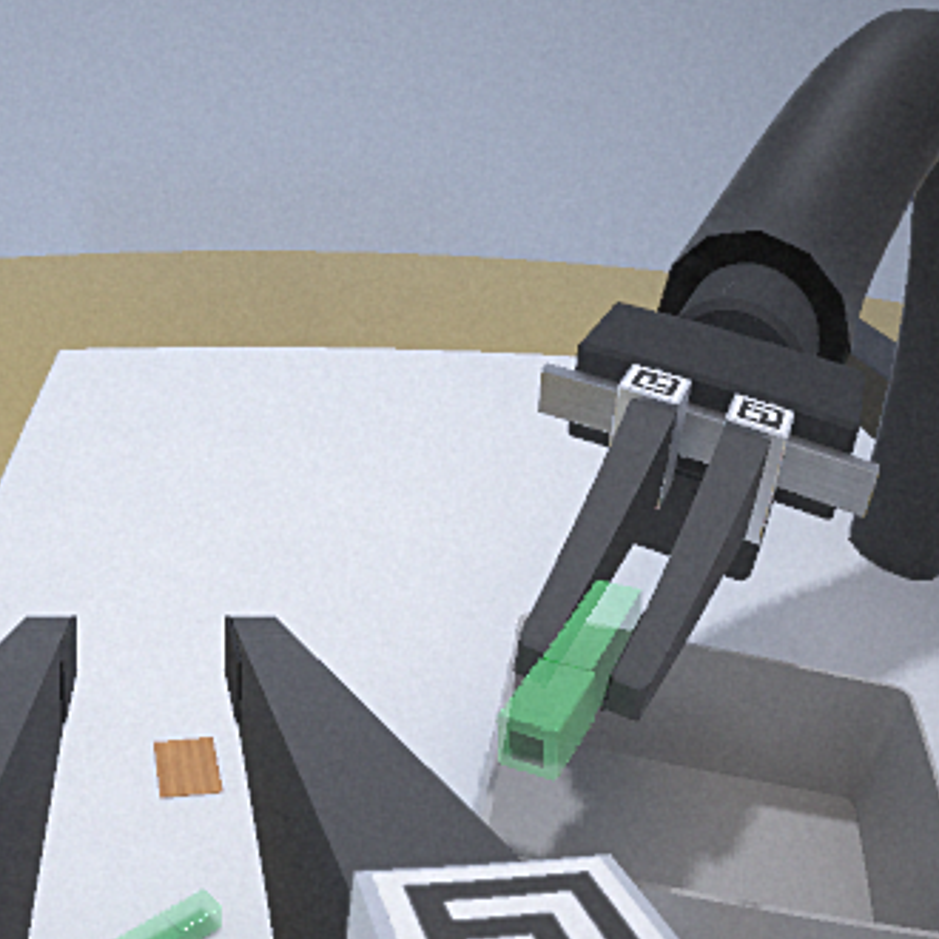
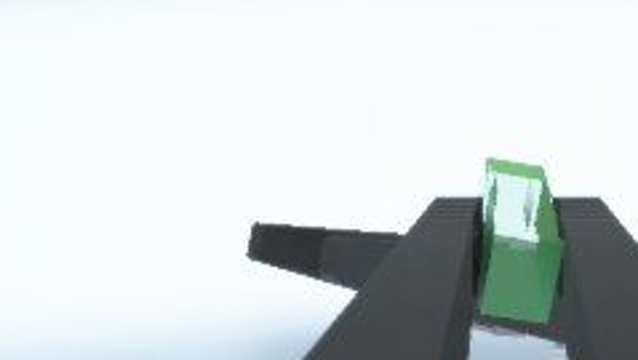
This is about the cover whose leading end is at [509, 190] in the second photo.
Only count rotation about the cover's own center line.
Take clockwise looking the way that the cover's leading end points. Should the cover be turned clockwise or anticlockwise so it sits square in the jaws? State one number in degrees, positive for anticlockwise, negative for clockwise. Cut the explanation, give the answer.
+10.7
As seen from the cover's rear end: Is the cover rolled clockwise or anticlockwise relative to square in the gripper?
Clockwise
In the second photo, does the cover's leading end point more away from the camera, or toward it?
Away
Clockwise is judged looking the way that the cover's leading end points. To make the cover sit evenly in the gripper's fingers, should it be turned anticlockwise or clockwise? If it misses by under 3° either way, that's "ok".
Anticlockwise
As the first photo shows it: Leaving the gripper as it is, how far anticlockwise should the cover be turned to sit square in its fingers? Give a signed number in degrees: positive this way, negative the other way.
-10.7
